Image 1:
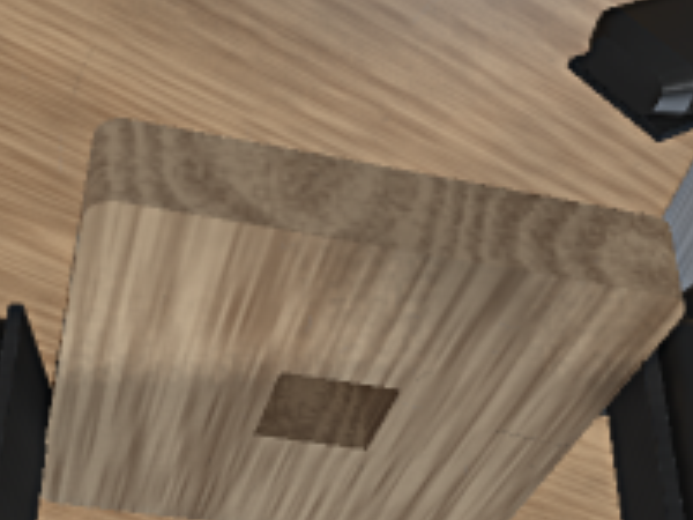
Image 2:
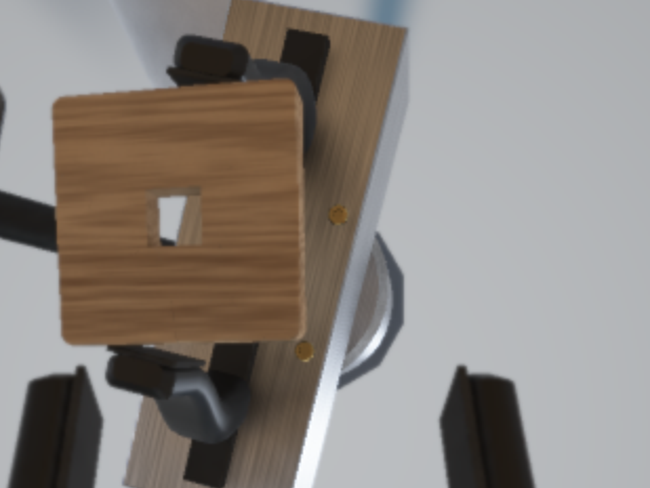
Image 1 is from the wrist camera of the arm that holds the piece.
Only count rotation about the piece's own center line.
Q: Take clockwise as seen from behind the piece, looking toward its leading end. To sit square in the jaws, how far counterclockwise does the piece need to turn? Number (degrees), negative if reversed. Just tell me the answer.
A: 15
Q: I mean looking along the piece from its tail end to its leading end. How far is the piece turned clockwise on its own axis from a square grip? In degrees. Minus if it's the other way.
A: 15
